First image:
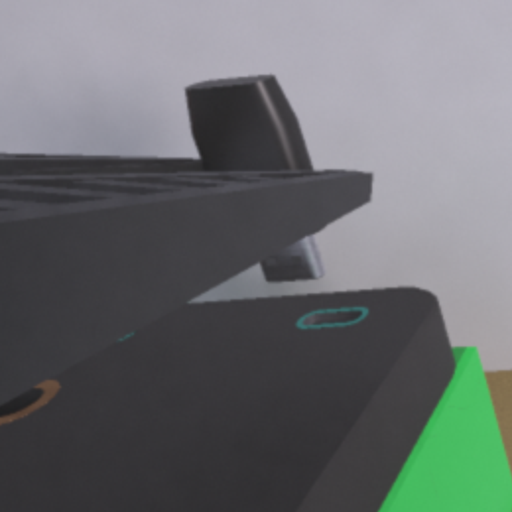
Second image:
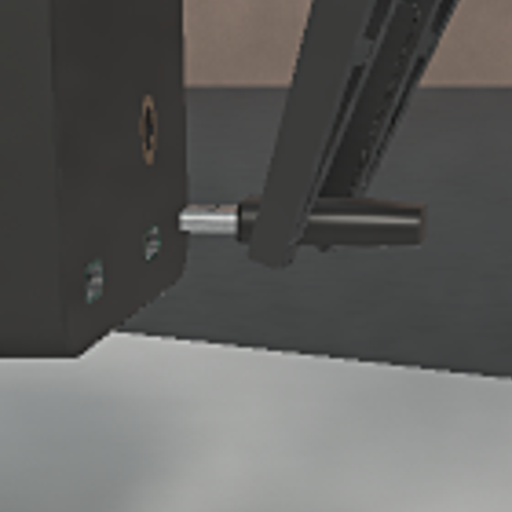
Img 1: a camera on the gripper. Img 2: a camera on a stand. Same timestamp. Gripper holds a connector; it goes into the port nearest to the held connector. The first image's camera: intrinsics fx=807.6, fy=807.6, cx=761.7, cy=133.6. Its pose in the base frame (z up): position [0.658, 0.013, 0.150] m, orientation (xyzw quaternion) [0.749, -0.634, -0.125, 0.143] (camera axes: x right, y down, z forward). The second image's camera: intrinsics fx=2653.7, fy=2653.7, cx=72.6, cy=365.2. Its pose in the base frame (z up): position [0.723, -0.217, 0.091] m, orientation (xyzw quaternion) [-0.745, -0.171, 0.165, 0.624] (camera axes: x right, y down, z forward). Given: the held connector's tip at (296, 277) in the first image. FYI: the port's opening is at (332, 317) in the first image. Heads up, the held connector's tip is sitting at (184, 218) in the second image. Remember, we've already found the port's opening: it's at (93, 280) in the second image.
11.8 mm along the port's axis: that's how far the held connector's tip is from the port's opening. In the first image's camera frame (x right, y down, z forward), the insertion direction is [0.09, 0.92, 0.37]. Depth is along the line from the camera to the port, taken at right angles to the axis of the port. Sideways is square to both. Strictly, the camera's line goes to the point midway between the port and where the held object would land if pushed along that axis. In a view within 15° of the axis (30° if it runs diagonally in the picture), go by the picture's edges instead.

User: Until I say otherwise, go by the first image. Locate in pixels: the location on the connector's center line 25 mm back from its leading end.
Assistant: (237, 105)
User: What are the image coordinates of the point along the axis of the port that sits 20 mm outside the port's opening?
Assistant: (292, 200)
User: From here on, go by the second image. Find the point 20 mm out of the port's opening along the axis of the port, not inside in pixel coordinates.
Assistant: (257, 280)
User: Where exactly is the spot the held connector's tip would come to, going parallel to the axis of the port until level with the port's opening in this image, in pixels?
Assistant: (87, 218)
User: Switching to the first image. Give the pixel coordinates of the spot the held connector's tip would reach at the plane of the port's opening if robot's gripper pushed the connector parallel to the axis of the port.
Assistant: (321, 348)
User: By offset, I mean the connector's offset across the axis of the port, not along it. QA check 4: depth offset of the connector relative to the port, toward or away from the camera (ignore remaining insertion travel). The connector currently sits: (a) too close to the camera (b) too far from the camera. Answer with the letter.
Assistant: a
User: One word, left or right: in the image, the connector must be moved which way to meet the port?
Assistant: right
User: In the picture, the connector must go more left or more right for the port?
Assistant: More right
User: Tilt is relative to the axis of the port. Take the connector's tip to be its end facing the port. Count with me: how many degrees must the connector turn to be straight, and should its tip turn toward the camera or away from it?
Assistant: 2.2 degrees, away from the camera.
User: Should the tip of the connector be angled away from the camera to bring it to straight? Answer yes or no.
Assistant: yes
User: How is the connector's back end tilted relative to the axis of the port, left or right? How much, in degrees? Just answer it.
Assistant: right, 0.6 degrees
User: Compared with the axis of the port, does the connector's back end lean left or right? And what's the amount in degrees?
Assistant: right, 0.6 degrees
